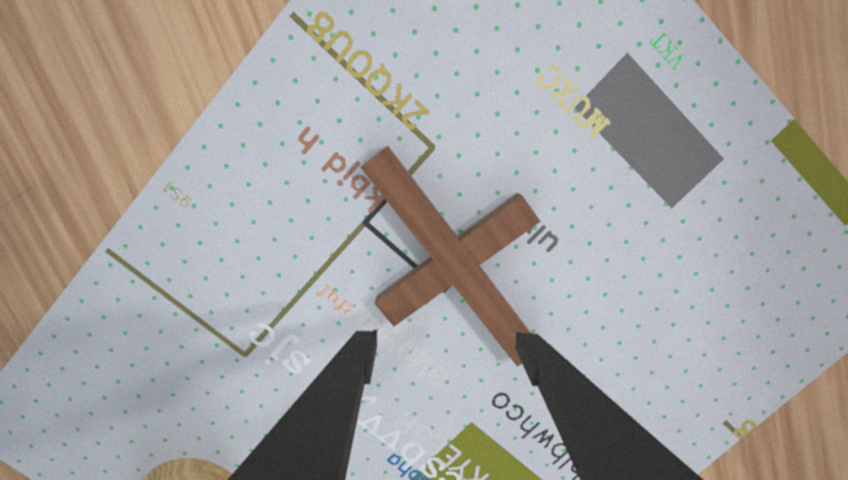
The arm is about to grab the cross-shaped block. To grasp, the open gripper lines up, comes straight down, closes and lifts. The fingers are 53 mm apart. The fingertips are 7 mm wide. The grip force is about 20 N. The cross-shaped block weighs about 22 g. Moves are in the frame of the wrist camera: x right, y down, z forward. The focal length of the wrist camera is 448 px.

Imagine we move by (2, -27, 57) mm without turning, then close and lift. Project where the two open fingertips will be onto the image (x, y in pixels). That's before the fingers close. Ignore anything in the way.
(393, 260) and (497, 262)

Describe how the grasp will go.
It's held firmly, and lifts cleanly.

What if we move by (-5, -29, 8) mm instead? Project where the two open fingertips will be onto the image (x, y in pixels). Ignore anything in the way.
(367, 260) and (498, 263)

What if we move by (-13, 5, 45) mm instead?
(359, 328) and (468, 330)

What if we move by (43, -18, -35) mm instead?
(506, 302) and (677, 305)

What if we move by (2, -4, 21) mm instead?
(388, 317) and (510, 319)
